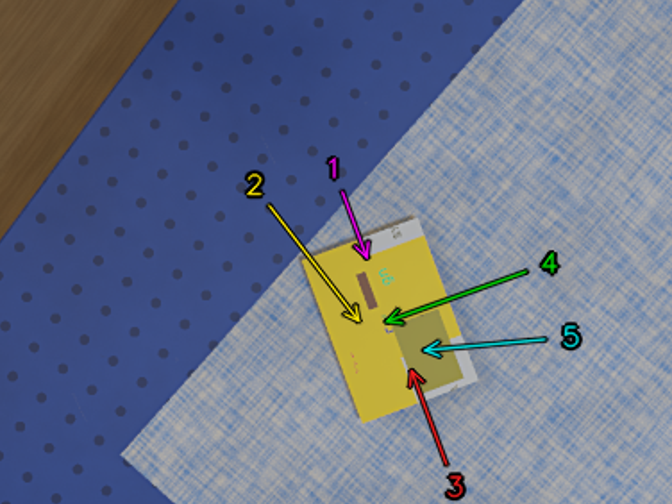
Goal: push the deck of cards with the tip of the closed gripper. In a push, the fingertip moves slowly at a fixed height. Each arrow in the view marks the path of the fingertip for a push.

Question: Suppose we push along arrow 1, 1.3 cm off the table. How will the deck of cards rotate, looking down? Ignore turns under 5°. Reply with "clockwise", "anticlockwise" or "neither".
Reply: neither

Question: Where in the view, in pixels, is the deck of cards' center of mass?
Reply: [390, 319]

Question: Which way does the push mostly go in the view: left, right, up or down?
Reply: down

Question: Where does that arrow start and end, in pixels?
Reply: From [342, 191] to [366, 257]
